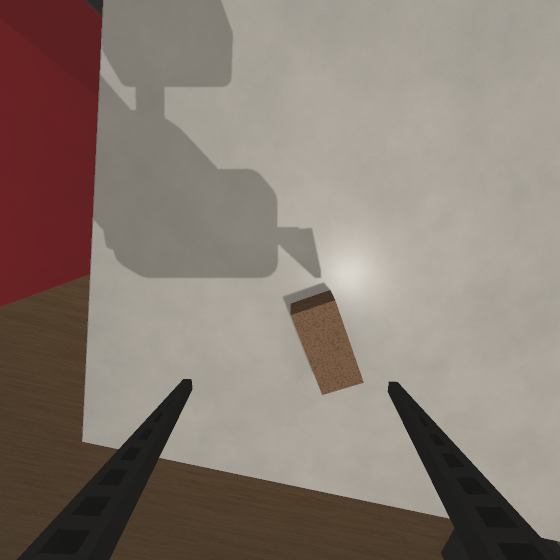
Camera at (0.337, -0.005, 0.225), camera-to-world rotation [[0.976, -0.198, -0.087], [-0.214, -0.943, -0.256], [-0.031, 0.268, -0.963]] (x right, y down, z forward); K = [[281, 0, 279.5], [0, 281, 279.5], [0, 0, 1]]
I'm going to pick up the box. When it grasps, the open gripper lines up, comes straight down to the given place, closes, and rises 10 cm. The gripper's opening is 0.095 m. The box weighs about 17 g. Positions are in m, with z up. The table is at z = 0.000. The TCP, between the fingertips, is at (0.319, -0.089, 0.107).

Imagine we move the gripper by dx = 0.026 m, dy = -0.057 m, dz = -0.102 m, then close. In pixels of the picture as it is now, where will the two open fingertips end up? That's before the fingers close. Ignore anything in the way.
(276, 362) and (385, 363)

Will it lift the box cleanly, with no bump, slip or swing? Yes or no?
Yes
